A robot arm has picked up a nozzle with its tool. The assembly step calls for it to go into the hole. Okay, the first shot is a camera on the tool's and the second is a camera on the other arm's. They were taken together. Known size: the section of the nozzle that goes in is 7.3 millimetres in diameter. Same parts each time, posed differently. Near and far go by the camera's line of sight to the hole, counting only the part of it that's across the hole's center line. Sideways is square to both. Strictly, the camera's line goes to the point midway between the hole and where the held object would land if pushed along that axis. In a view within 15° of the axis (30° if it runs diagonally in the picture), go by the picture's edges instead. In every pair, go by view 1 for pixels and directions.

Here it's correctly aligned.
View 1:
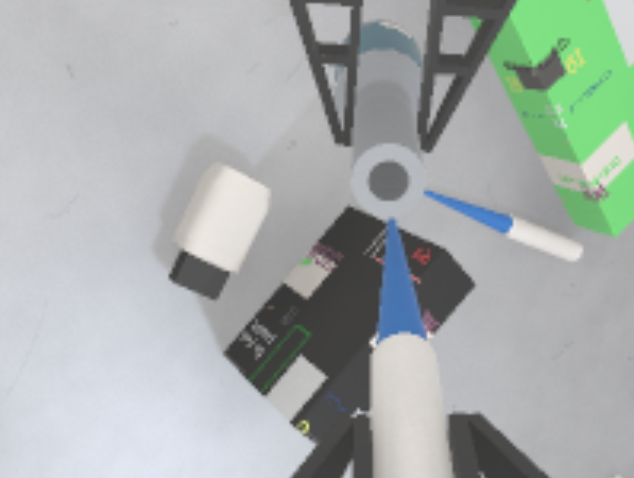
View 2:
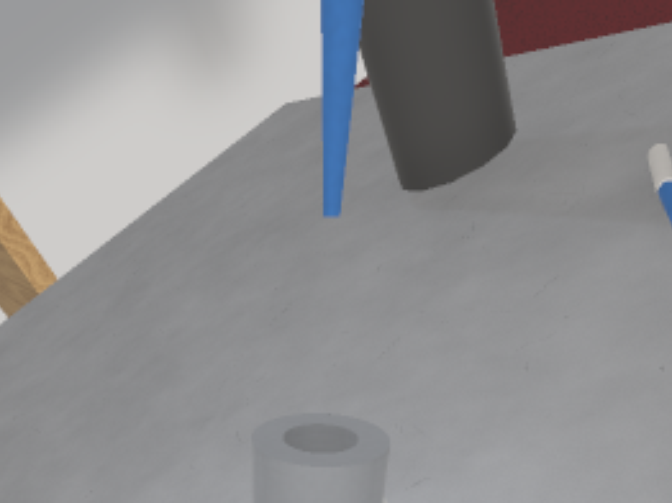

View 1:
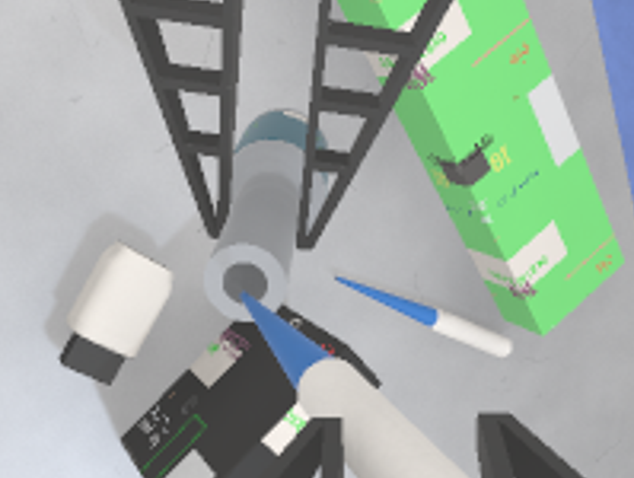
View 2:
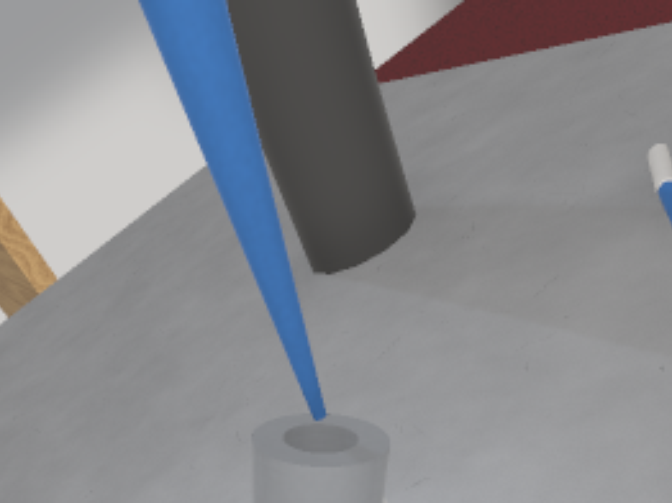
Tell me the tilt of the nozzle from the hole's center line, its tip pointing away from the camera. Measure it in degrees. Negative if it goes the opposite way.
+13
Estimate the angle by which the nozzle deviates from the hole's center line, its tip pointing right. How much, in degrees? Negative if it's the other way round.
-17
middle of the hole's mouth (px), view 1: (245, 283)
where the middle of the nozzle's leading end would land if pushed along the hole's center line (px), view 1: (245, 291)
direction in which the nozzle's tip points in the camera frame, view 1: [-0.37, -0.38, 0.85]
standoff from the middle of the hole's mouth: 1.7 mm

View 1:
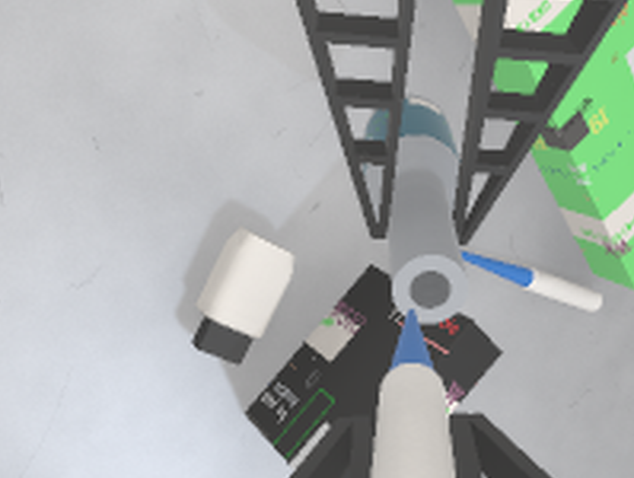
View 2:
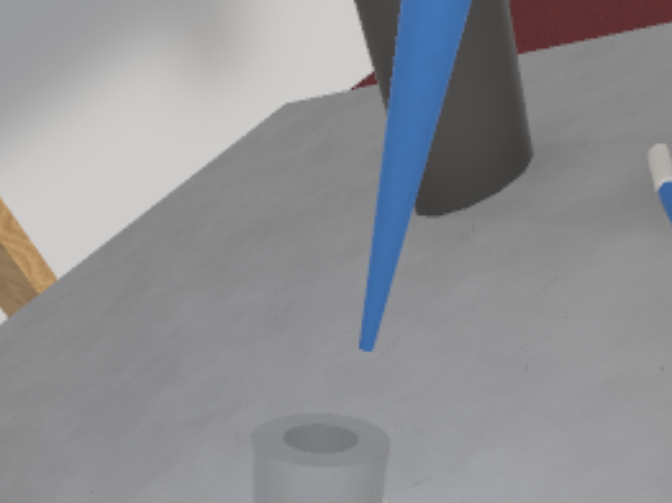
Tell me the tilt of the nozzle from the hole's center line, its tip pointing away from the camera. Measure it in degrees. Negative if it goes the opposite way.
+16
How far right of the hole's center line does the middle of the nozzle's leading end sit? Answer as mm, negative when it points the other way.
-4.0
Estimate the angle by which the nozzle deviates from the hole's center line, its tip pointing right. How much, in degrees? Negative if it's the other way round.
+1
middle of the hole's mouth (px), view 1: (430, 290)
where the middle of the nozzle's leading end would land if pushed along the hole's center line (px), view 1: (408, 290)
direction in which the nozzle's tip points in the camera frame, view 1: [0.04, -0.34, 0.94]
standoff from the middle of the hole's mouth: 9.1 mm

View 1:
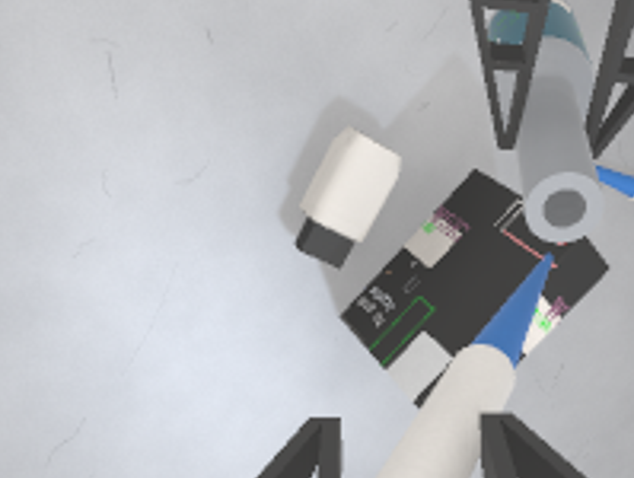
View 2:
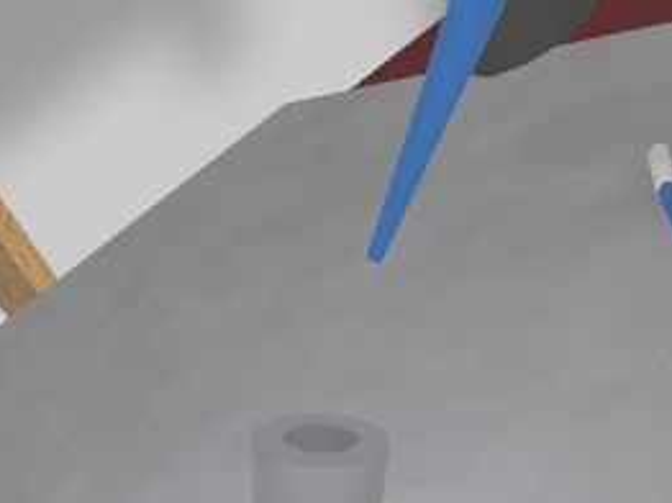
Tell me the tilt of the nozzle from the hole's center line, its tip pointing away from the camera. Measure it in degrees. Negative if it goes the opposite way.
+16
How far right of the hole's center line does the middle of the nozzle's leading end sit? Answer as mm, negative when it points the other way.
-4.1
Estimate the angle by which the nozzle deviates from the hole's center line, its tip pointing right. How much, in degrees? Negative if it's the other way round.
+13
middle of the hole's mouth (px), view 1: (564, 208)
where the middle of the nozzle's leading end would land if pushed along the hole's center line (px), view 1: (541, 210)
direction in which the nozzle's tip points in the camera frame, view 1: [0.35, -0.48, 0.80]
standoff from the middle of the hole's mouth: 16.7 mm

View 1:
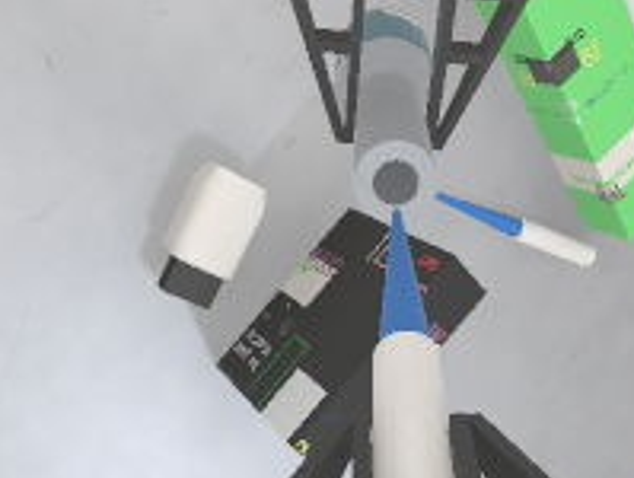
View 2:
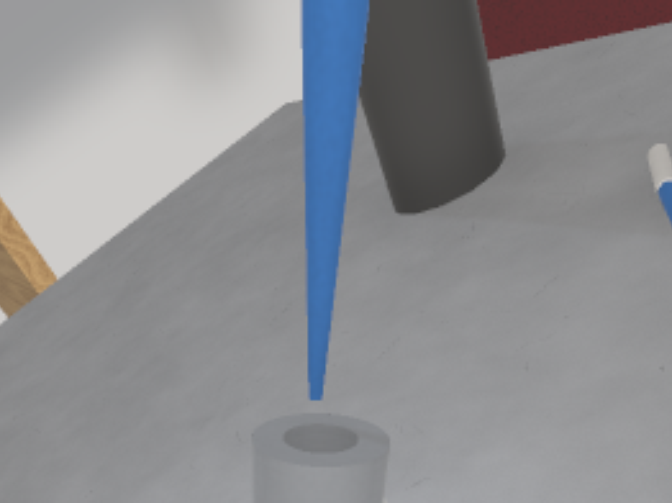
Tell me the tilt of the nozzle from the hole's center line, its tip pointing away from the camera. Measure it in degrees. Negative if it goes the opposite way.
-1
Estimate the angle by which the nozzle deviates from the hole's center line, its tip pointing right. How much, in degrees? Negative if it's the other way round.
+1
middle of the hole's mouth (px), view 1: (395, 183)
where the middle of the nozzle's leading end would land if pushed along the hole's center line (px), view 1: (396, 207)
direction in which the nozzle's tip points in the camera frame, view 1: [0.00, -0.60, 0.80]
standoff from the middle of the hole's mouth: 2.7 mm

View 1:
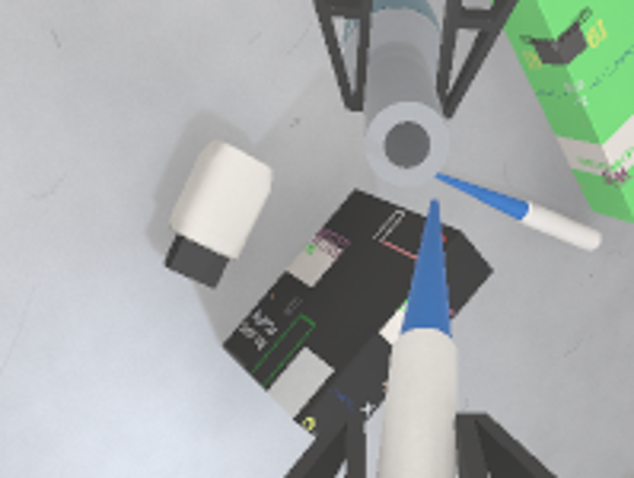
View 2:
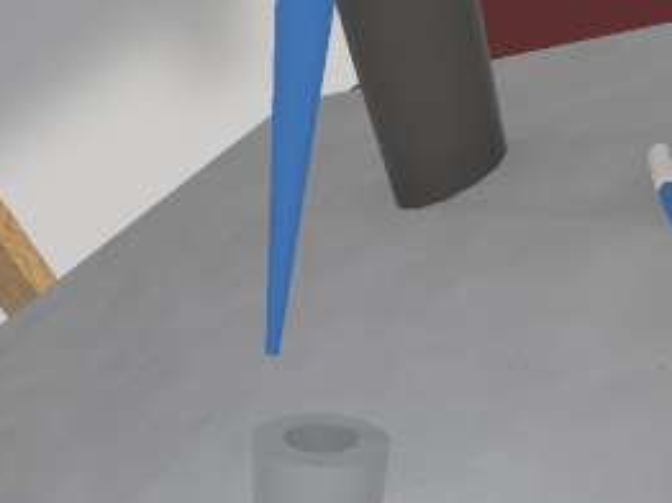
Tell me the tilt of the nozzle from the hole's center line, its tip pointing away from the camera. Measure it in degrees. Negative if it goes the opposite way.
-2
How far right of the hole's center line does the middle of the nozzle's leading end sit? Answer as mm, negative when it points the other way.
+2.9
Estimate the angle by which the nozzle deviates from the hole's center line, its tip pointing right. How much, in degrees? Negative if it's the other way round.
+6
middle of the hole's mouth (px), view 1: (407, 145)
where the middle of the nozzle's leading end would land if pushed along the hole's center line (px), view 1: (432, 189)
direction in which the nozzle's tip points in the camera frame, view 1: [0.09, -0.62, 0.78]
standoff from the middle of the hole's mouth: 6.3 mm
